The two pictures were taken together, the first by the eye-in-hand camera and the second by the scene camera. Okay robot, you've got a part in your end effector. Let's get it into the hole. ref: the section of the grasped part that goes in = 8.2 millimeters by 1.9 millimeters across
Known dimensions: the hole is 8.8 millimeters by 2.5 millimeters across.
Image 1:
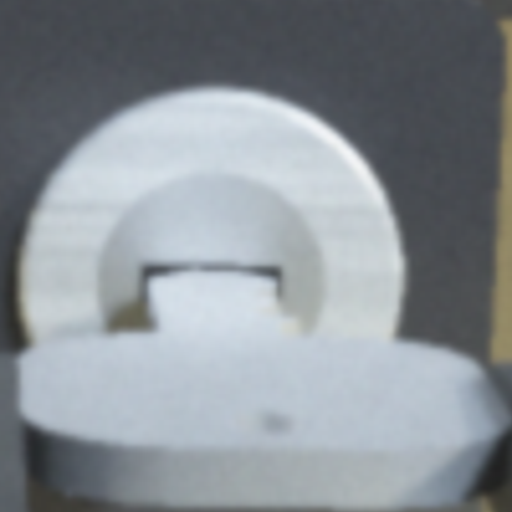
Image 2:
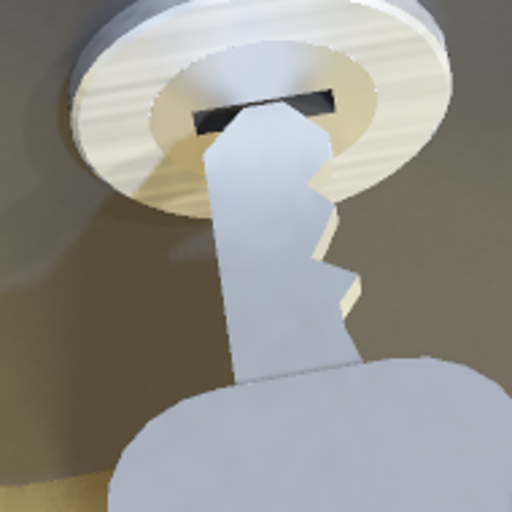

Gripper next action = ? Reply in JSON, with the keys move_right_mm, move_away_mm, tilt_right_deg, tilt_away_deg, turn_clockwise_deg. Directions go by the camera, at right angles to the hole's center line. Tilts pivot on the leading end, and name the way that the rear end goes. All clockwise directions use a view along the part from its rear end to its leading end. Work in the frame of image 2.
{"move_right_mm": 0.0, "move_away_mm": 0.0, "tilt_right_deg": 0, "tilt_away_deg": 0, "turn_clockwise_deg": 0}
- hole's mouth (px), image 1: [211, 284]
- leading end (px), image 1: [212, 285]
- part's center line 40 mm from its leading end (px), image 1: [268, 451]
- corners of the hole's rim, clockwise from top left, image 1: [141, 263], [282, 265], [281, 304], [140, 302]
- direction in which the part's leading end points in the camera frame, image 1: [0.01, -0.23, 0.97]
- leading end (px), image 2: [265, 113]
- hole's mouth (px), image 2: [264, 111]
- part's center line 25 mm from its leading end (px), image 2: [318, 454]
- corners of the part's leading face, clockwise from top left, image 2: [243, 108], [283, 101], [286, 119], [247, 126]
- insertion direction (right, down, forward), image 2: [-0.19, -0.79, 0.58]
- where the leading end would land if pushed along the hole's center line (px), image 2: [265, 112]
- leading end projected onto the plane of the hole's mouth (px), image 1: [211, 284]
